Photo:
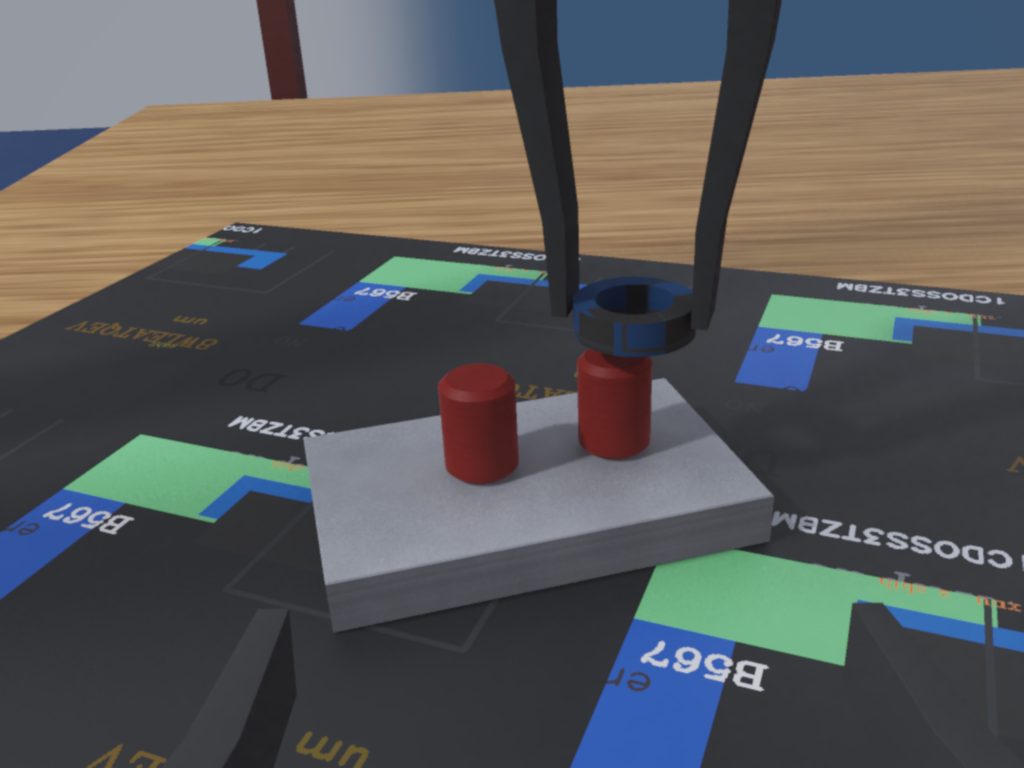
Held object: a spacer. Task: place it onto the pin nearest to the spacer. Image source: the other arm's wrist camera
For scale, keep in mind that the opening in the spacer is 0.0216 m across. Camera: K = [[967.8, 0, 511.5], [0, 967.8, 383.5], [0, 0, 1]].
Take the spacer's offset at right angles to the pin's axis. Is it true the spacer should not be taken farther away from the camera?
No

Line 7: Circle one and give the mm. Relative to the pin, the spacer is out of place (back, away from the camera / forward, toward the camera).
Forward, toward the camera, 1.0 mm

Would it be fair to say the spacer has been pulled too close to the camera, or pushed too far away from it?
pulled

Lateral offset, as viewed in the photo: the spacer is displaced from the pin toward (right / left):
Right
